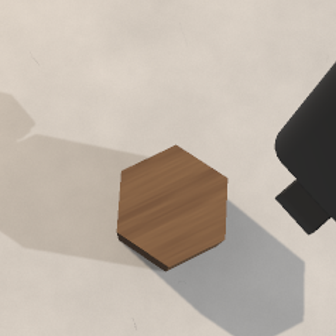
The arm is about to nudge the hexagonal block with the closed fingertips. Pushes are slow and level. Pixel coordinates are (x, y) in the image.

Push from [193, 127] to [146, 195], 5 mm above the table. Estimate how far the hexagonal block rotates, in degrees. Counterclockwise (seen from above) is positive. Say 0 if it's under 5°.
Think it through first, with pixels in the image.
In the image, it goes mostly down.
The center of mass is at [170, 210]. Projected to the push's height, it's at [169, 214].
The push's line passes left of the center of mass.
Pushing down, left of the center of mass, turns it counterclockwise.
Answer: 45
